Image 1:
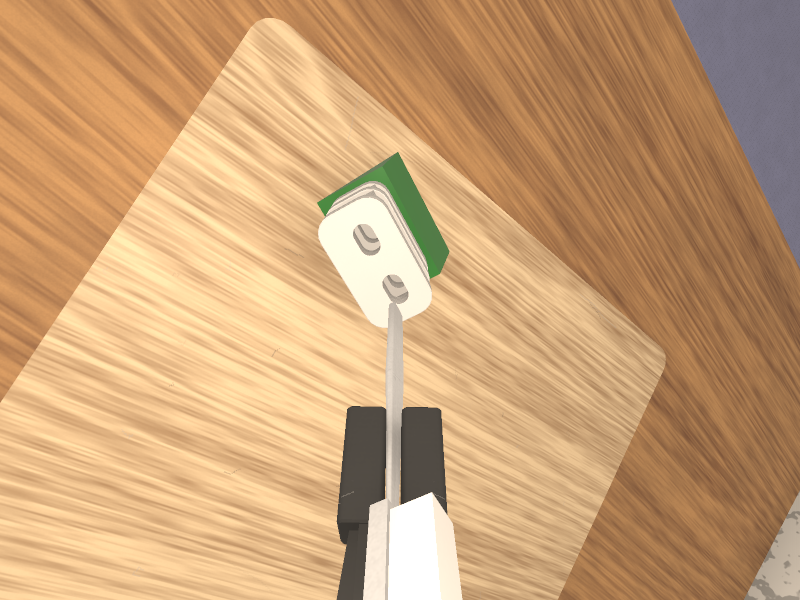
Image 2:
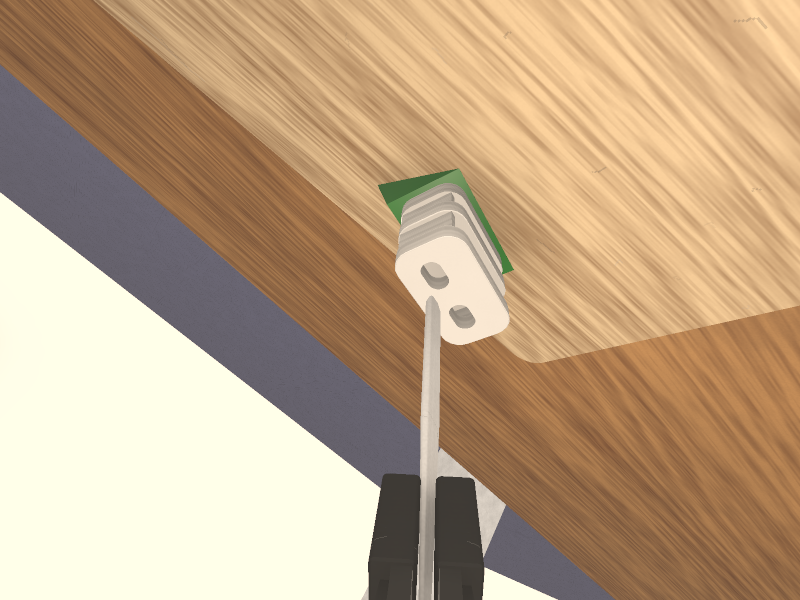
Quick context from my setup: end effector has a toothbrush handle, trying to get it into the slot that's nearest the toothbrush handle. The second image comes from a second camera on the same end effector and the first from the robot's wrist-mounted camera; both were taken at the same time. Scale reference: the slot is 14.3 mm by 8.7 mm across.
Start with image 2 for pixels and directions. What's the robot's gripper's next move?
It's lined up and straight, so guide it straight in.
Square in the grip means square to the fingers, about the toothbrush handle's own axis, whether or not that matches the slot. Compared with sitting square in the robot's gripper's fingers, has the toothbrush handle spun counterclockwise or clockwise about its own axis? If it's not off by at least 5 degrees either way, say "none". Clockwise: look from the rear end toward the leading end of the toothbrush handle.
counterclockwise
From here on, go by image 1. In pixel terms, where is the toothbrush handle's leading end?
[395, 307]
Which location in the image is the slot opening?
[395, 289]
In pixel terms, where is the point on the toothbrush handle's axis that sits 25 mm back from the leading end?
[395, 335]
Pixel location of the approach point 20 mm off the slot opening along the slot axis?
[395, 307]
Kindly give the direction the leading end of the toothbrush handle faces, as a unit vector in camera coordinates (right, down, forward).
[0.00, -0.38, 0.92]
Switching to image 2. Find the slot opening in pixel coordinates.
[434, 276]
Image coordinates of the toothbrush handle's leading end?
[433, 300]
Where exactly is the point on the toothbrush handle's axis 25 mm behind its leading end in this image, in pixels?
[432, 349]
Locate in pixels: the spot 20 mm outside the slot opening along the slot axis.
[434, 309]
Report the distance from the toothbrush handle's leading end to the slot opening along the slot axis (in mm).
16.6 mm
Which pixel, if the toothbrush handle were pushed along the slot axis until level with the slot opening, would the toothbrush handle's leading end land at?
[434, 273]
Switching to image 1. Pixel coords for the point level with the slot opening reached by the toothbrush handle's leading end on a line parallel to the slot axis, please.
[396, 292]
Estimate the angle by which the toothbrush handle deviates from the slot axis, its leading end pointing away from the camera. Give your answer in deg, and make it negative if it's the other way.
0
